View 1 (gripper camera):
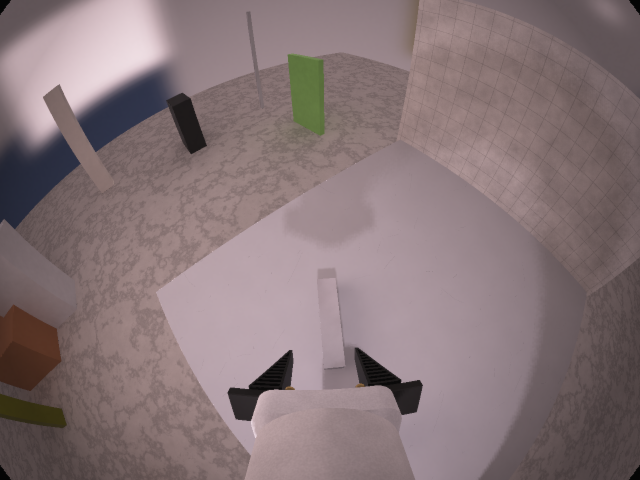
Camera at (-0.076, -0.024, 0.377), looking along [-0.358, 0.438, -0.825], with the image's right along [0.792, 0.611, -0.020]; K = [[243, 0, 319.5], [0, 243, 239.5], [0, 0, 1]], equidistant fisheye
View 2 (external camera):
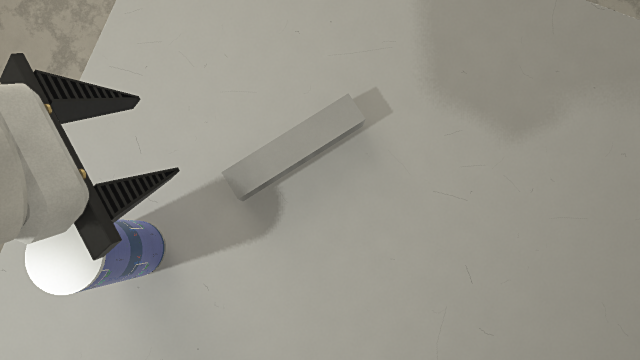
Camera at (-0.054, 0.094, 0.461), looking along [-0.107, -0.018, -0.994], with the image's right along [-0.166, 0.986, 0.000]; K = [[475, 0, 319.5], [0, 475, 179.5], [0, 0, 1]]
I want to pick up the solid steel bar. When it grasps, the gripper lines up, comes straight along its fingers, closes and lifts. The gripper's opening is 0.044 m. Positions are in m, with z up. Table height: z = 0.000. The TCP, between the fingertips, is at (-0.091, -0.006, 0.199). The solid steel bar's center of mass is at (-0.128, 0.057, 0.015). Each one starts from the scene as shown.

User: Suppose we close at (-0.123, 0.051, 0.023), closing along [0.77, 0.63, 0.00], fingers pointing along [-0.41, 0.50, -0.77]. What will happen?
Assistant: It's held firmly, and lifts cleanly.

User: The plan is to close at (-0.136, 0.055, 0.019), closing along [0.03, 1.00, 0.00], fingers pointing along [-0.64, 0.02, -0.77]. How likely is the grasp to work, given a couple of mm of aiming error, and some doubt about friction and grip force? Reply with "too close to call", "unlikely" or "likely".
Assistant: unlikely

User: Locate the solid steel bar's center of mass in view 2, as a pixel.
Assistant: (294, 148)

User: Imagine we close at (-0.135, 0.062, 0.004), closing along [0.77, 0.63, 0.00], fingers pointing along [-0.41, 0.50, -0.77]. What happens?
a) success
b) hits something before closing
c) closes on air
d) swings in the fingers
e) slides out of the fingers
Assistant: a

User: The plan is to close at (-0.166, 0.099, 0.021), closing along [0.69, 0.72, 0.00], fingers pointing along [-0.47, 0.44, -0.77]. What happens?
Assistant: It swings in the fingers, since they grip too far from its center of mass.

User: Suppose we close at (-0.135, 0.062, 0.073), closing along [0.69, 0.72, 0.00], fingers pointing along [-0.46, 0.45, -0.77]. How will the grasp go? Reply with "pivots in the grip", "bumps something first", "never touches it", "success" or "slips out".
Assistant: never touches it

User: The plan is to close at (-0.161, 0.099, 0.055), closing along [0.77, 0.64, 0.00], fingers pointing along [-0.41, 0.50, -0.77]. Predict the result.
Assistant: The fingers miss it, and close on air.

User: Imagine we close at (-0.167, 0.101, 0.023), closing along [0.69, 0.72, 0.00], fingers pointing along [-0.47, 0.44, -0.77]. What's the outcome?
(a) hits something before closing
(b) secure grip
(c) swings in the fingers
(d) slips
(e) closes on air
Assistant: c

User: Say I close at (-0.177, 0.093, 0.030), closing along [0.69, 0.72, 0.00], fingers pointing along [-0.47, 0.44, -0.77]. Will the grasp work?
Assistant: No.
